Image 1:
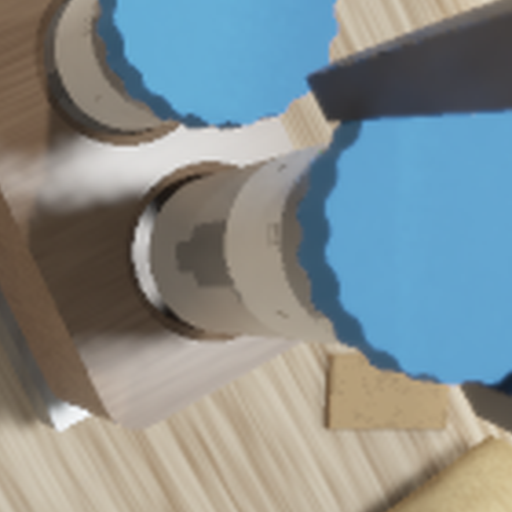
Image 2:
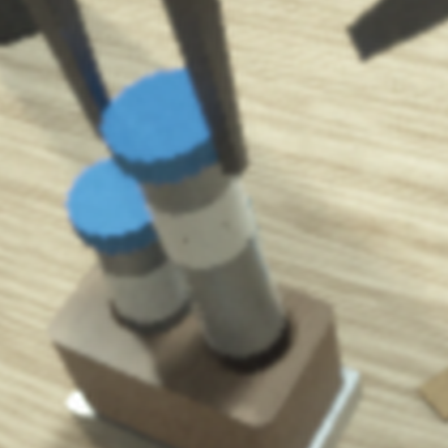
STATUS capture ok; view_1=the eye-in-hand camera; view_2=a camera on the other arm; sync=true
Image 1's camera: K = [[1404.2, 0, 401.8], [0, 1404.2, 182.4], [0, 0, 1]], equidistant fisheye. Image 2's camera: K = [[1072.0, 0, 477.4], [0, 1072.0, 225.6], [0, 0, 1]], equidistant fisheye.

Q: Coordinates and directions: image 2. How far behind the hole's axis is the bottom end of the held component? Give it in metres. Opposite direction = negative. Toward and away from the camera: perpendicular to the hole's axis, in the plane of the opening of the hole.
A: -0.0007
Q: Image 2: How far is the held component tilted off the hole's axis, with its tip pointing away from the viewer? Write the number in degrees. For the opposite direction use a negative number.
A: 0
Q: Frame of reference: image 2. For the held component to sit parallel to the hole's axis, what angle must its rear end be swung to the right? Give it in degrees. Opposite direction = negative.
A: 4
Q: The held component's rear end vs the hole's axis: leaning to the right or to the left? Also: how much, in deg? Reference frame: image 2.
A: Left, 4°
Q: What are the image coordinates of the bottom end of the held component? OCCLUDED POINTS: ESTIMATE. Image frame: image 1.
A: (223, 253)
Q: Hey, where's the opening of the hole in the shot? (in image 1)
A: (212, 251)
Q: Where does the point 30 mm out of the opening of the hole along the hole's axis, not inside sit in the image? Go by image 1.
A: (279, 251)
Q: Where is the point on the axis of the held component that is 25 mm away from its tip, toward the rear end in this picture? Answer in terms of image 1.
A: (270, 249)
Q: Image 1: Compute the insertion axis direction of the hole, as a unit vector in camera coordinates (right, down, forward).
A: [-0.46, 0.05, 0.89]
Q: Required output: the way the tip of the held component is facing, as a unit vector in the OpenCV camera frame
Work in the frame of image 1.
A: [-0.40, 0.07, 0.91]
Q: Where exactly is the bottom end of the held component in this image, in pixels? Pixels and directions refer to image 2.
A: (244, 322)
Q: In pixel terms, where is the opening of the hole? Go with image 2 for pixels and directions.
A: (249, 334)
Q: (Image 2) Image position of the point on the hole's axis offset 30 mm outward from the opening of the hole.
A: (234, 275)
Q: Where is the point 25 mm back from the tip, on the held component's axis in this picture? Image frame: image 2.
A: (225, 274)
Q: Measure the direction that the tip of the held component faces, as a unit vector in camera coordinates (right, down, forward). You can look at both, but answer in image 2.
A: [0.05, 0.63, 0.77]
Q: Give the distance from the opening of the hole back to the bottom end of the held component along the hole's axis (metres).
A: 0.0078 m
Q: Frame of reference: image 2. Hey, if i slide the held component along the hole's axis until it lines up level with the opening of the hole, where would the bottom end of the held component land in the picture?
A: (248, 336)
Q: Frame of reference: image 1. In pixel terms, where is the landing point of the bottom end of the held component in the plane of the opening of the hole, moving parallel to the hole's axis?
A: (207, 253)
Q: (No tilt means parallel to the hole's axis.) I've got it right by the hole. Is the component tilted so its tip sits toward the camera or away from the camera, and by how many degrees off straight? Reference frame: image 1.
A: Tip away from the camera, 4°
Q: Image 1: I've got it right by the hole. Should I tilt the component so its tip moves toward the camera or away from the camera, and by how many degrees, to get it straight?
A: Tip toward the camera, 4°
